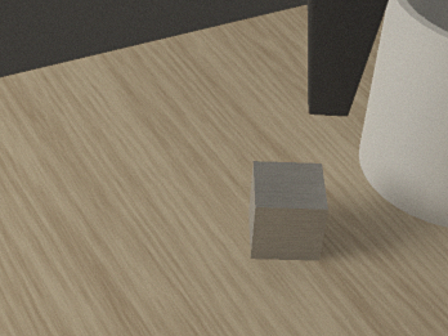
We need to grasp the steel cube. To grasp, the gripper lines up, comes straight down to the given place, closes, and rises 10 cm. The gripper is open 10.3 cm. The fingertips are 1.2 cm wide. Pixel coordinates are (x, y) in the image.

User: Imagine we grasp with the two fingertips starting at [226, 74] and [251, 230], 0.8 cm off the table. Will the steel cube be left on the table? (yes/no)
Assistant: yes
